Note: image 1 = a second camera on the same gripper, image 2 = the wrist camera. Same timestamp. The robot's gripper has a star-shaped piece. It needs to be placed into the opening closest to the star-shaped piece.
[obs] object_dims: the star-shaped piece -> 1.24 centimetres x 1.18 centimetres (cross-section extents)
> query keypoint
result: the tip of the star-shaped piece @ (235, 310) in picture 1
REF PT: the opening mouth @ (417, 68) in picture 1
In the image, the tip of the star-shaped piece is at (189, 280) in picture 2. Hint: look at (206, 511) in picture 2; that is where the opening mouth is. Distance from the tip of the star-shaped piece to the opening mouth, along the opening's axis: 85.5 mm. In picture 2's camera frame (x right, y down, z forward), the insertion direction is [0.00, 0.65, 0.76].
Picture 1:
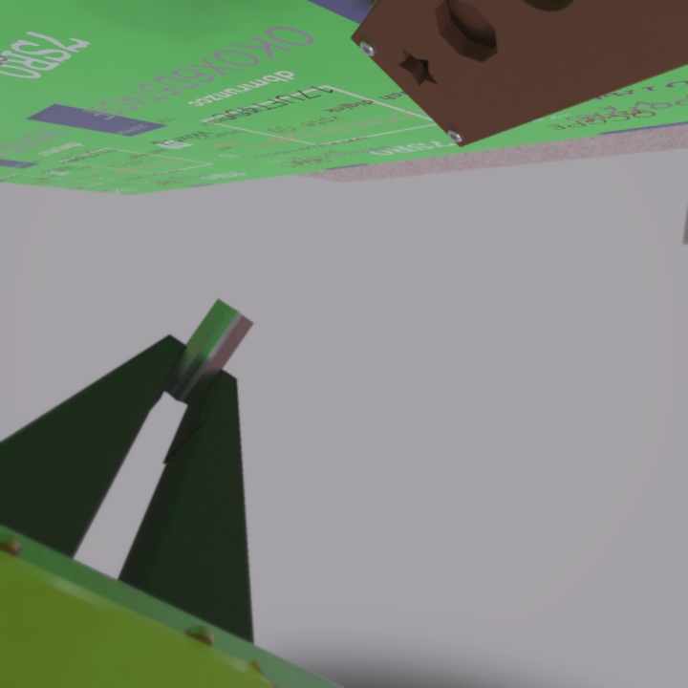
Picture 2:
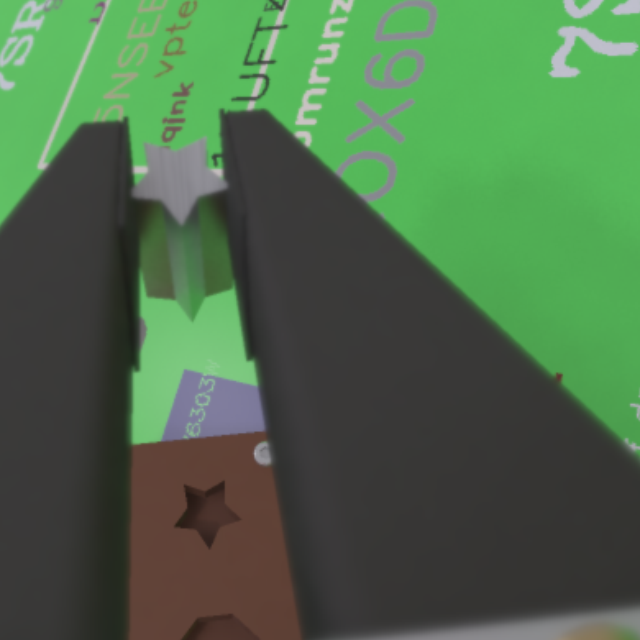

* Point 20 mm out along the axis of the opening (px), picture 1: (375, 125)
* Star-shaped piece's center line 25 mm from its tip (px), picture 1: (184, 383)
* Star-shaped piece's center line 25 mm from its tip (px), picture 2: (179, 195)
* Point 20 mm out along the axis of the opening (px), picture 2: (204, 479)
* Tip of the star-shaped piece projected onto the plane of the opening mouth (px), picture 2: (203, 480)
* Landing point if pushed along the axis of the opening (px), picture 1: (408, 75)
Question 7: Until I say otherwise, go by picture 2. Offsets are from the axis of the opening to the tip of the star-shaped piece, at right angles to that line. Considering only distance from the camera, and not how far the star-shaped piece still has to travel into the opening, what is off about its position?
It is too far from the camera
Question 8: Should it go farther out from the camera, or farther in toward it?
Farther in toward the camera, 6.4 mm.
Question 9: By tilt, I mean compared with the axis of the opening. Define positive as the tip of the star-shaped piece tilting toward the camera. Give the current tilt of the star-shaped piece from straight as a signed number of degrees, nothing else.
-6
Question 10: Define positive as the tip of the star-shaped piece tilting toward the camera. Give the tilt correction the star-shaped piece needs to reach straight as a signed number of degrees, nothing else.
6
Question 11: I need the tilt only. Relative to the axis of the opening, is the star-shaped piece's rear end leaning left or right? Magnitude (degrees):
Left, 1 degree
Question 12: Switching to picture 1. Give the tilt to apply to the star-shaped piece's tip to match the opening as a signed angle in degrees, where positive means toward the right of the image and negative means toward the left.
+2°
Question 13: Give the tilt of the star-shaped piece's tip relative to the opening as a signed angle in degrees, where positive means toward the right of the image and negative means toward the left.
-2°
